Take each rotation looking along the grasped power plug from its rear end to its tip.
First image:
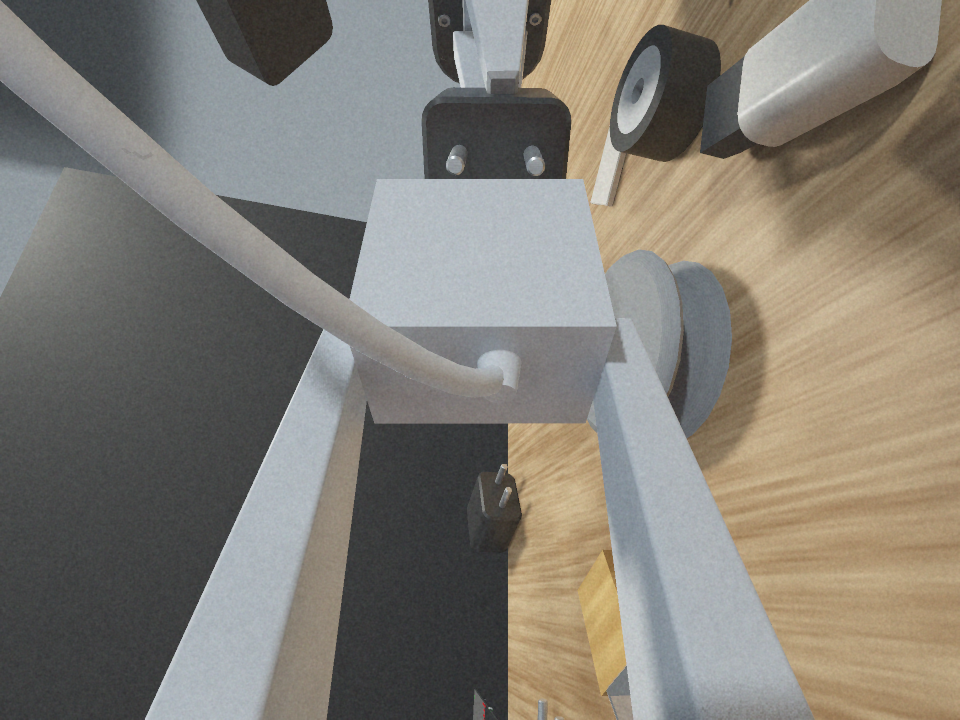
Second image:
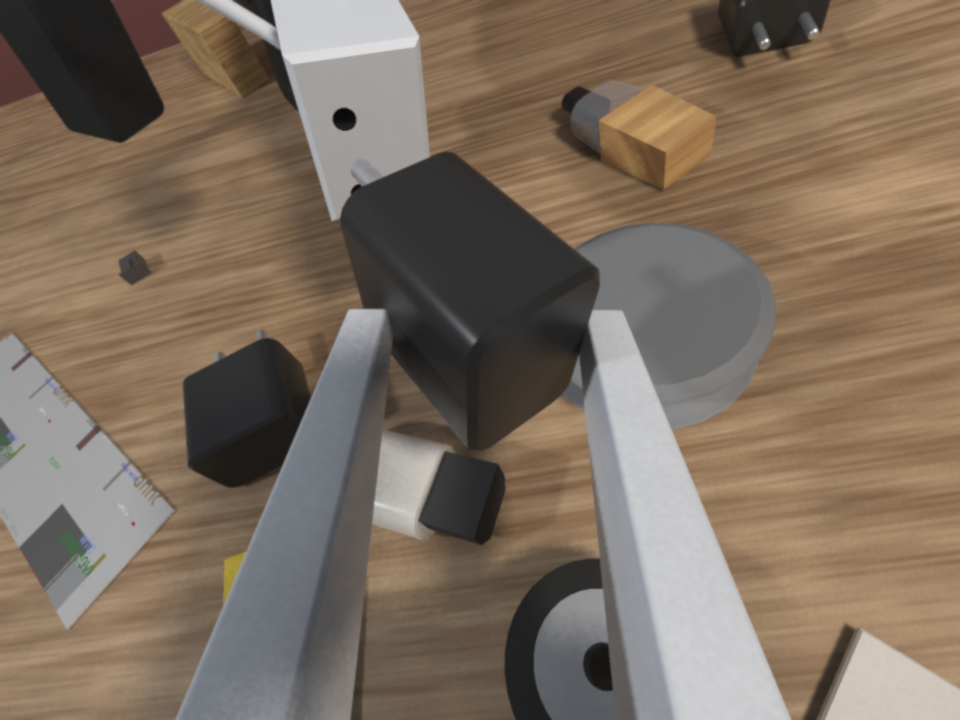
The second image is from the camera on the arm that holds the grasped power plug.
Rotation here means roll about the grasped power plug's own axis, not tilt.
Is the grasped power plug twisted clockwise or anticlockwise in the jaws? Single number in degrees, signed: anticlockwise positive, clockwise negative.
-1
